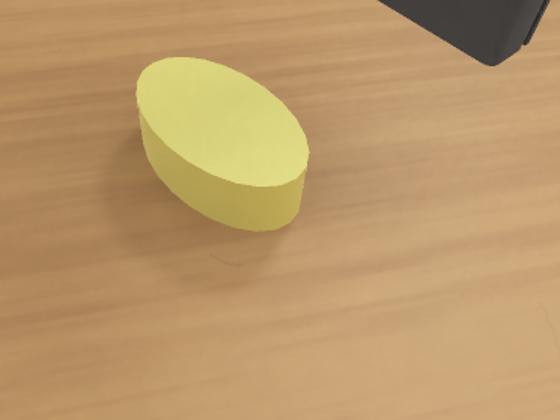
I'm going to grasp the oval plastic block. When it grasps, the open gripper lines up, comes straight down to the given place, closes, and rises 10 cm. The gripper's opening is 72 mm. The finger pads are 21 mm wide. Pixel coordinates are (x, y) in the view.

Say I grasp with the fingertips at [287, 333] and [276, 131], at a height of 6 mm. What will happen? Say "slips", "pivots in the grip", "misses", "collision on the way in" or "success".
collision on the way in
